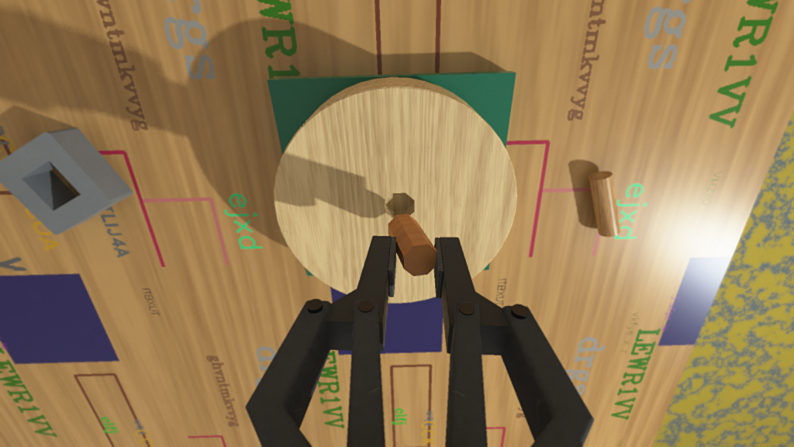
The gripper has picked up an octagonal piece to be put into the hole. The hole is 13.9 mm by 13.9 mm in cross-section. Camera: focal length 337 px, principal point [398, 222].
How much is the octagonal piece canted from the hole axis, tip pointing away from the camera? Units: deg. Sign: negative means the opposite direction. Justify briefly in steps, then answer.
Tip at [402, 227]
20 mm back along its center line: [414, 249]
If it were straight, that would be at [403, 254]
The difference has a component of 3.6 px nearer to the camera
At about 2.07 px/mm, that's 3.6 / 2.07 = 1.7 mm
Its tail end leans asin(1.7 / 20) = 5° that way, so its tip points further from the camera
Answer: 5
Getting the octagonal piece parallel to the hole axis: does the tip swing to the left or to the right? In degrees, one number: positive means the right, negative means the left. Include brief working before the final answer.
Tip at [402, 227]
20 mm back along its center line: [414, 249]
If it were straight, that would be at [403, 254]
The difference has a component of 10.7 px to the right
At about 2.53 px/mm, that's 10.7 / 2.53 = 4.2 mm
Its tail end leans asin(4.2 / 20) = 12° that way, so its tip points to the left
Answer: 12
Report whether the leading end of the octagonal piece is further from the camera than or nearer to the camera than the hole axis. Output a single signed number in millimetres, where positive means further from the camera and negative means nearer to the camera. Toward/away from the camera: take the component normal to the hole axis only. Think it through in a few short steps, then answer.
Tip at [402, 227], hole at [399, 206]
Gap along the axis ≈ 11.2 mm
Pushed straight in, it lands at [401, 215]
Its miss has a component of 9.3 px further from the camera
Scale that way ≈ 1.86 px/mm
Offset = 9.3 / 1.86 = 5.0 mm
Answer: 5.0
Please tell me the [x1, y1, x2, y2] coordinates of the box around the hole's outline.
[384, 192, 414, 219]
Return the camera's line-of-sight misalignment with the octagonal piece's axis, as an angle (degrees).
29
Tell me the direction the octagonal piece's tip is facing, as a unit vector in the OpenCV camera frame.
[-0.23, -0.40, 0.89]
